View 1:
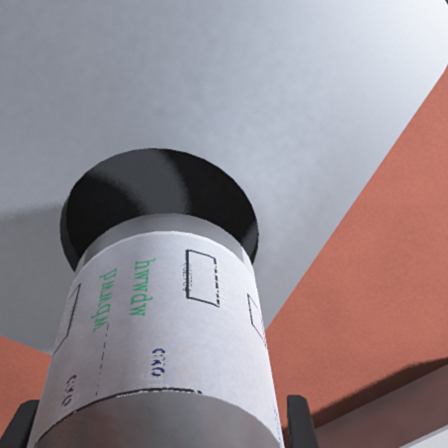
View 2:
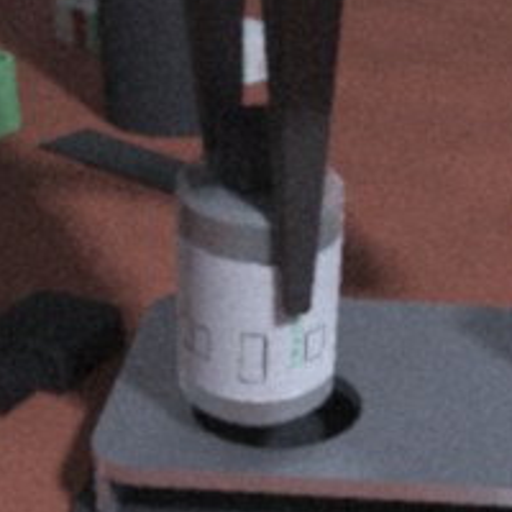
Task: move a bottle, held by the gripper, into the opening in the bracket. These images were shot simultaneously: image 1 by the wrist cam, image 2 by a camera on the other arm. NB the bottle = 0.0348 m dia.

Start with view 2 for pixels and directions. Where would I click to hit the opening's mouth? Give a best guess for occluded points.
[276, 403]
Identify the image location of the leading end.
[255, 384]
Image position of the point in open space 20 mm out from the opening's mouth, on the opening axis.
[276, 327]
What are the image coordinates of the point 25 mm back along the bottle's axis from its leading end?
[257, 290]
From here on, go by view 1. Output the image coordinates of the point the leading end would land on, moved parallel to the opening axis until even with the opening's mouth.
[170, 261]
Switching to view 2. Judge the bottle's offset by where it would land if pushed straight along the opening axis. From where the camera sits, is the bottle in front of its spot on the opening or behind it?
in front
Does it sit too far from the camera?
No.
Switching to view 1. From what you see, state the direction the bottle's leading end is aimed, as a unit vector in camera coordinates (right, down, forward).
[-0.11, -0.35, 0.93]
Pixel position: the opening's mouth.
[159, 237]
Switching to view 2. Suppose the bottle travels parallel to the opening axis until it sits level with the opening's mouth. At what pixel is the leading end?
[256, 412]
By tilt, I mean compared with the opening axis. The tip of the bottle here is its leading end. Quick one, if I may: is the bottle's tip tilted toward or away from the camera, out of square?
Away
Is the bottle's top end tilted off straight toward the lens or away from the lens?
Toward the lens, 5.3 degrees.
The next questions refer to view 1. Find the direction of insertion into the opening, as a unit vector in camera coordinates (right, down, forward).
[-0.01, -0.35, 0.93]
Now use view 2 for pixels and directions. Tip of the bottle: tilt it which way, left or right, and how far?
2.1° to the right
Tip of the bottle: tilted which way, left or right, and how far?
2.1° to the left
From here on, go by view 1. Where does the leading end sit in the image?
[165, 284]
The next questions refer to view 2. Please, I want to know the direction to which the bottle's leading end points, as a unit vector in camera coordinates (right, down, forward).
[-0.08, 0.78, 0.63]
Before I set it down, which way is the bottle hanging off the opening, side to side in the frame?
Left
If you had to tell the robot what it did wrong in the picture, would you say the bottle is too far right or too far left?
I'd say it's too far left.
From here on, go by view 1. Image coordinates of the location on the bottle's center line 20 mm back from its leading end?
[162, 363]
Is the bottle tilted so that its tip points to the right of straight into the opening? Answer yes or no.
no
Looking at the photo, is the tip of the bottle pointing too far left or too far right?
It's pointing too far left.
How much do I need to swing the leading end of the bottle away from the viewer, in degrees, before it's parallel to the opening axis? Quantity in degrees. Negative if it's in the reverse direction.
-1.3
